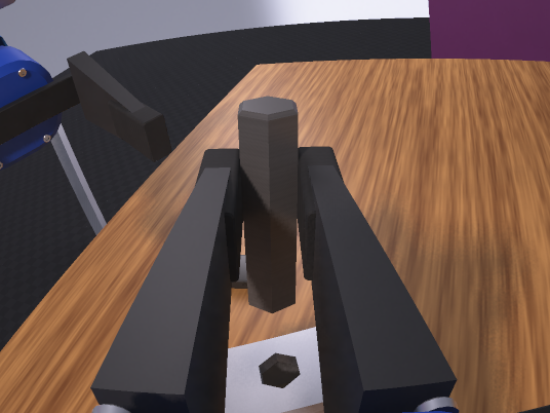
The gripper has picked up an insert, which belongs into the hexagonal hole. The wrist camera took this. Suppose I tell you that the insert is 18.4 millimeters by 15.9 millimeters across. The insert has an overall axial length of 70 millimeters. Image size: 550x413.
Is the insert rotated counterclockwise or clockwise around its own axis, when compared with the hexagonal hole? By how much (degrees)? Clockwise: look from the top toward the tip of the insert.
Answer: 9° clockwise

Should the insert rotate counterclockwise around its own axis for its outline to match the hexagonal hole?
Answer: Yes
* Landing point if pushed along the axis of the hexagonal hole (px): [291, 365]

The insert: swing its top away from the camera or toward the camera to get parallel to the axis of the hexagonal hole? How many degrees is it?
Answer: 3° toward
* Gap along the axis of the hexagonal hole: 45.2 mm
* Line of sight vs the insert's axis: 46°

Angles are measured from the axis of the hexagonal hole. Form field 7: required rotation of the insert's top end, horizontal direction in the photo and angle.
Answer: Left, 10°

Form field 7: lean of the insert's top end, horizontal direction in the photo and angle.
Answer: Right, 10°

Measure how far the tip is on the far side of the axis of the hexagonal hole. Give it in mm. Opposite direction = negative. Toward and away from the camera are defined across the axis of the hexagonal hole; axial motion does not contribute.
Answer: 0.5
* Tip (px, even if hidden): [271, 297]
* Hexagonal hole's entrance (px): [279, 370]
